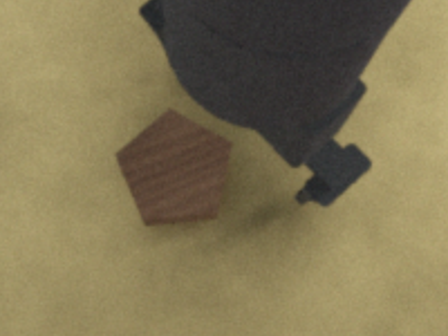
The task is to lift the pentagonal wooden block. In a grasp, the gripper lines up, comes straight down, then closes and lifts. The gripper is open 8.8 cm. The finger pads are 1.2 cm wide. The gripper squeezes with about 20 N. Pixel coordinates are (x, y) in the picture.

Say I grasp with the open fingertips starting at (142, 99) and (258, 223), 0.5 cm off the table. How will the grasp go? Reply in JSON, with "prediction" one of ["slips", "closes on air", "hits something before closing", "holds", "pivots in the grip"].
{"prediction": "holds"}
